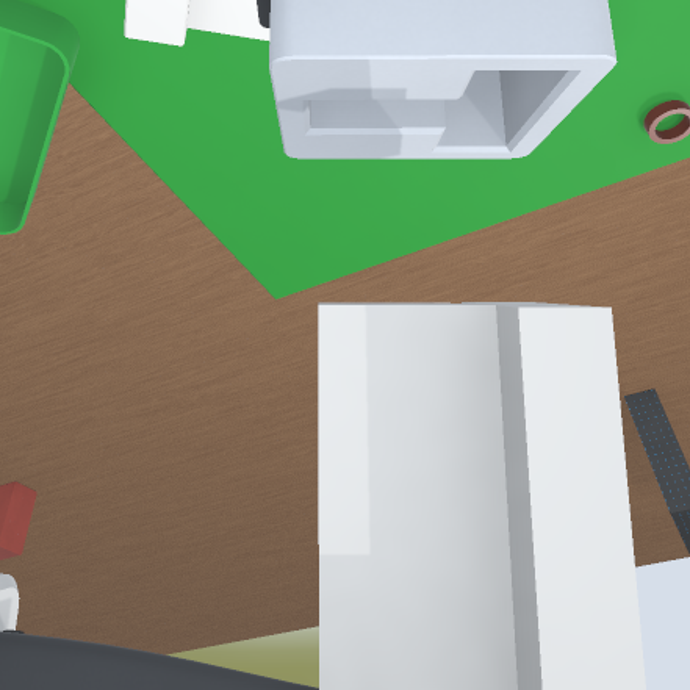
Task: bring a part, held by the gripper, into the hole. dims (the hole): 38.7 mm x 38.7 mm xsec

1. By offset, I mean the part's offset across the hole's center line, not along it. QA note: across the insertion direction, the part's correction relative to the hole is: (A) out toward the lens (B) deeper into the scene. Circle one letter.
B
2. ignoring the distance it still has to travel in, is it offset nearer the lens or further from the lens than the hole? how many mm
nearer the lens, 6.3 mm
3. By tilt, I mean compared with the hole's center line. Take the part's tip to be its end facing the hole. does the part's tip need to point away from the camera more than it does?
yes
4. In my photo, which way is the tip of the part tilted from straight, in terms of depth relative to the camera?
Toward the camera
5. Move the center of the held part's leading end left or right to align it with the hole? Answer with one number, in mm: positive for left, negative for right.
1.4
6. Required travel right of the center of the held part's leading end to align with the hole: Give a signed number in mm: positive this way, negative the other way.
-1.4
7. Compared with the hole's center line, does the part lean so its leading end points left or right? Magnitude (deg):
Right, 1 degree
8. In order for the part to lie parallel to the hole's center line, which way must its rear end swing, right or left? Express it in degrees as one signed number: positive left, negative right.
-1
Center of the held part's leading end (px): x=439, y=304
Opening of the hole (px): x=421, y=118
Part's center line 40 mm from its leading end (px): x=451, y=604
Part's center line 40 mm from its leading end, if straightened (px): x=456, y=617
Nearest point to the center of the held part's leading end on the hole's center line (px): x=431, y=307
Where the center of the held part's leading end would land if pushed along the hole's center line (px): x=429, y=105
